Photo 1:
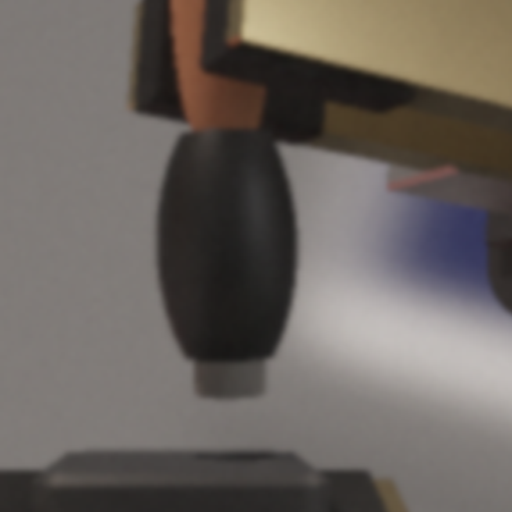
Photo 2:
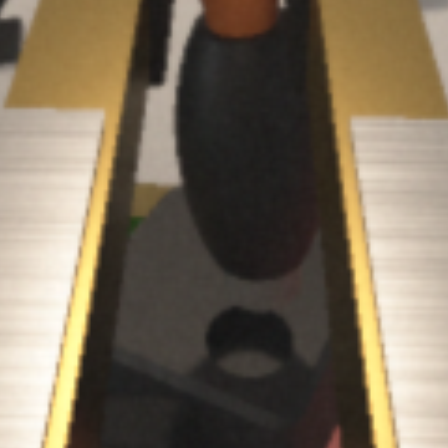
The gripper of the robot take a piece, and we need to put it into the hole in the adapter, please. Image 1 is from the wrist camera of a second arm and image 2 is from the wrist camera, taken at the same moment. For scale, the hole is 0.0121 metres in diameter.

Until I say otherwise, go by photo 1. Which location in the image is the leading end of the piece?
[230, 394]
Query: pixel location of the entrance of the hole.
[234, 456]
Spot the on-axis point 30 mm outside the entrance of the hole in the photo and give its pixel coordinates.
[234, 247]
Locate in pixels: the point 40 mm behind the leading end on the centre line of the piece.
[223, 114]
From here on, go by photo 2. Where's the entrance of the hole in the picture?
[249, 339]
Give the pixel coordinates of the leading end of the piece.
[263, 284]
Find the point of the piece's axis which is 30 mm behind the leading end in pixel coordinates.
[246, 73]
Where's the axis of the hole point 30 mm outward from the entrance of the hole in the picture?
[254, 141]
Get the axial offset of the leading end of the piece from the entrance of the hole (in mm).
8.8 mm
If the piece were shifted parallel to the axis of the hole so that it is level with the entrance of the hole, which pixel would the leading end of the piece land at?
[262, 340]
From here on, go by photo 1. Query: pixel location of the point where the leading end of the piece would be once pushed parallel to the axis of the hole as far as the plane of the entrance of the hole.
[230, 455]
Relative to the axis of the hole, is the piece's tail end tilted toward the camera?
Yes
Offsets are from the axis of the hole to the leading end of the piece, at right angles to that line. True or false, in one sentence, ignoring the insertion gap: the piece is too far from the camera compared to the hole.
True, it is too far from the camera.
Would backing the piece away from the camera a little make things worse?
Yes
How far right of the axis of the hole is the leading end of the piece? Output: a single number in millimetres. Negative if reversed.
-0.6
